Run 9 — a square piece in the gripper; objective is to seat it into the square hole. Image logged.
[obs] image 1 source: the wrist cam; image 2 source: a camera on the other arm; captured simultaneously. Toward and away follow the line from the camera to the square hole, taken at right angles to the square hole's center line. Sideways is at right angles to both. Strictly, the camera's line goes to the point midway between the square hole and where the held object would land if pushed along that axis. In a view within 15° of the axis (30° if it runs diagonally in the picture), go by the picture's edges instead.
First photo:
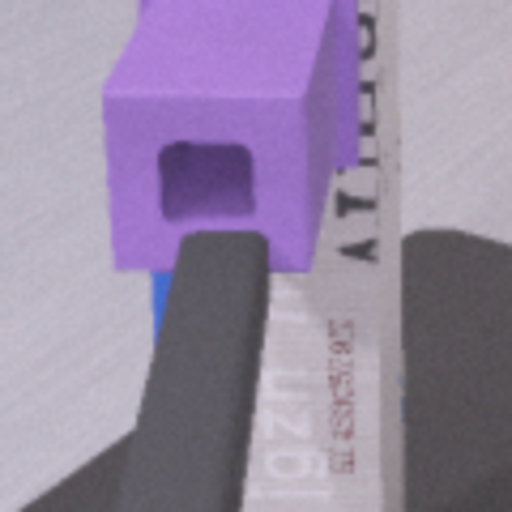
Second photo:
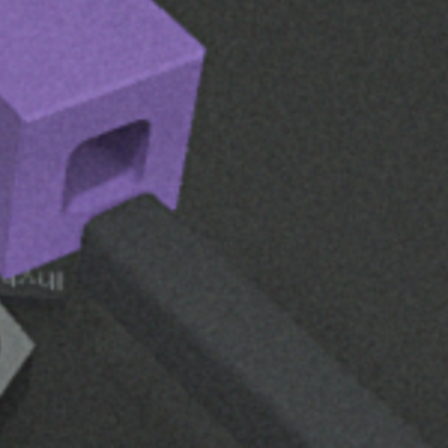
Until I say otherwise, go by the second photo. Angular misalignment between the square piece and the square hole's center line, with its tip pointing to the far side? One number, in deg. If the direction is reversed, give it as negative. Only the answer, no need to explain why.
-2
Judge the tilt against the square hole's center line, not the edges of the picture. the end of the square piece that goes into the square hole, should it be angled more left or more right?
right
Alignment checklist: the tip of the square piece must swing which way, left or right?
right
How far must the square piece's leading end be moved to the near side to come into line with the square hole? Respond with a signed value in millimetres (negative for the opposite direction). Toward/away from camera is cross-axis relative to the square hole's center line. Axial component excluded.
7.1
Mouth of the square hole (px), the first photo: [207, 185]
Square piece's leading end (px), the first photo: [225, 268]
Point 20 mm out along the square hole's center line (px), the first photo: [163, 302]
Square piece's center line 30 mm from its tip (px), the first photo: [187, 473]
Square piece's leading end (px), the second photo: [113, 236]
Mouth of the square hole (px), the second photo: [106, 168]
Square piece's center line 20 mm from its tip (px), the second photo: [280, 395]
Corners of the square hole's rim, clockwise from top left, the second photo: [69, 146], [153, 113], [141, 188], [59, 222]
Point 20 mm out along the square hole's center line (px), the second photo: [266, 334]
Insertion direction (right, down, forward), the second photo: [-0.52, -0.56, 0.64]
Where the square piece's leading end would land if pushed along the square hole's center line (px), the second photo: [109, 232]
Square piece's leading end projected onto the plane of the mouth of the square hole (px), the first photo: [226, 265]
